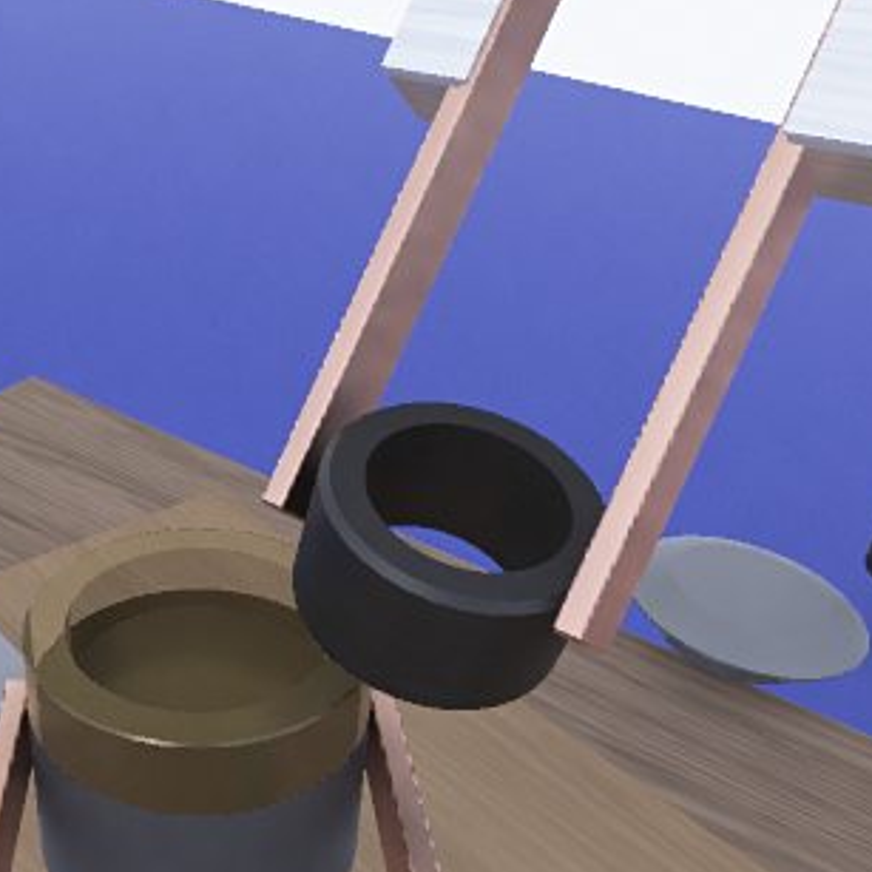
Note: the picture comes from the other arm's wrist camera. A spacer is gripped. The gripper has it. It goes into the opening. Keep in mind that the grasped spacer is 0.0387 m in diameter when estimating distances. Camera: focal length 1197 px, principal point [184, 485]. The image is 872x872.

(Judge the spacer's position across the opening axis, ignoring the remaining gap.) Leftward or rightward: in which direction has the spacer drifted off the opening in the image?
Rightward

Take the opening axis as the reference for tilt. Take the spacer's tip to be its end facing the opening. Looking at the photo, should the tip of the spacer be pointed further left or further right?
It should be pointed further right.

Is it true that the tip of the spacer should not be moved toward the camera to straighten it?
No

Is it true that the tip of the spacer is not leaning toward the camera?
Yes
